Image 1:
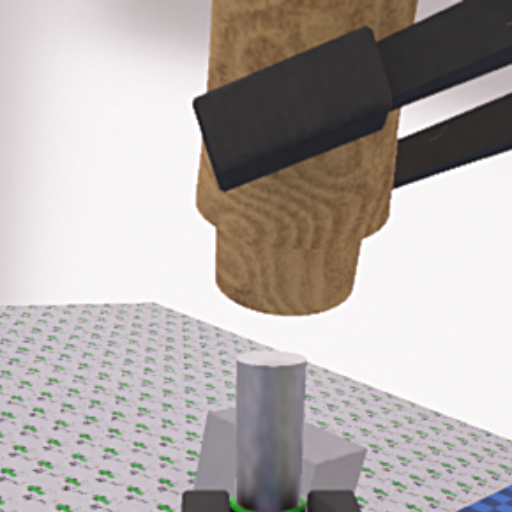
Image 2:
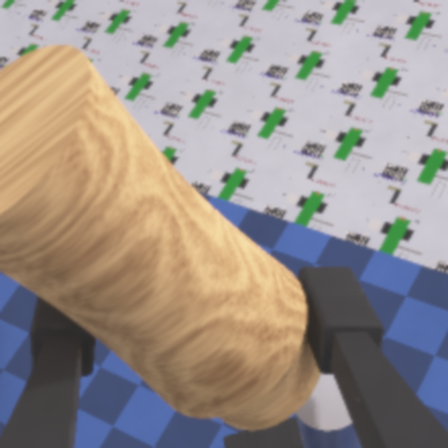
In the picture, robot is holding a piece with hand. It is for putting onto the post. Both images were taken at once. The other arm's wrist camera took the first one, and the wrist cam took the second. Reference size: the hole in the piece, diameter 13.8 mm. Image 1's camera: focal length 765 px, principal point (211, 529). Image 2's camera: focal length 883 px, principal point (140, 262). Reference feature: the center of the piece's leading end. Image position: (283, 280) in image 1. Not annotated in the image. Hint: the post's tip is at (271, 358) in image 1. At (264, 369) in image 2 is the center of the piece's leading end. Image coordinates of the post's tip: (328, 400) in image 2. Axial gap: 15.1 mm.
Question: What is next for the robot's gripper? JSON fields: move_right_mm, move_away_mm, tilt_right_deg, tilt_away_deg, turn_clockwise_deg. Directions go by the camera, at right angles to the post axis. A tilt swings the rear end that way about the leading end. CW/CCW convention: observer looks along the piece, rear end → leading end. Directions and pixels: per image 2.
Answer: {"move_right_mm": 10.0, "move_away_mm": 1.6, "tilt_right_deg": 22, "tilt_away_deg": 4, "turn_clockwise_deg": 0}
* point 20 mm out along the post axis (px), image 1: (274, 244)
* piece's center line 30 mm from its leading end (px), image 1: (305, 80)
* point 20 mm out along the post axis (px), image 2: (315, 333)
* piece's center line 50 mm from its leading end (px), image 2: (86, 212)
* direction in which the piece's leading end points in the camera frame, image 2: [0.59, 0.52, 0.62]
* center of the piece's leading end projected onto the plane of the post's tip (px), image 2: (277, 417)
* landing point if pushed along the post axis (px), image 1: (280, 370)
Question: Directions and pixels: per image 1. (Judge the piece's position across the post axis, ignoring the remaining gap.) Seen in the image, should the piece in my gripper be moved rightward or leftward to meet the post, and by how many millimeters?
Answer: Leftward, 2 mm
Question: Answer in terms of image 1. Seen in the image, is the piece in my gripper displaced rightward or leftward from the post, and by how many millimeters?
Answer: Rightward, 2 mm
